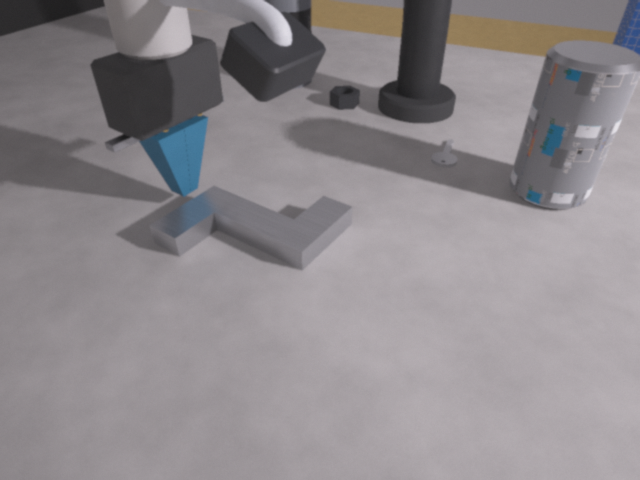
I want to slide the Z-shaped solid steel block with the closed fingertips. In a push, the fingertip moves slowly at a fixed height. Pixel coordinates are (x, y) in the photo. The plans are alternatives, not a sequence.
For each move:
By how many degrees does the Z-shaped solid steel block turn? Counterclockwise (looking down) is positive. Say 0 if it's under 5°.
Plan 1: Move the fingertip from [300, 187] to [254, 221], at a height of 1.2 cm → 0
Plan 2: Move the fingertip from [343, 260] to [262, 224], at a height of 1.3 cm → 0
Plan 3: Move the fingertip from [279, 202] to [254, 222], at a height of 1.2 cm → 0
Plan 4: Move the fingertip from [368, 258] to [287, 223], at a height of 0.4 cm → 7
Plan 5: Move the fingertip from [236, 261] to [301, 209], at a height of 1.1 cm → 39
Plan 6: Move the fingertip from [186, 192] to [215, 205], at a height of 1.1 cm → 0
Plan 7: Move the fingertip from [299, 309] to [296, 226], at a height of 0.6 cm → 35
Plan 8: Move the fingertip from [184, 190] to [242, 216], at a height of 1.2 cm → 0
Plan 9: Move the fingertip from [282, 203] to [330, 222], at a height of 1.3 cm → -11
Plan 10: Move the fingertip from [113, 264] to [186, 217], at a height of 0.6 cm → -20
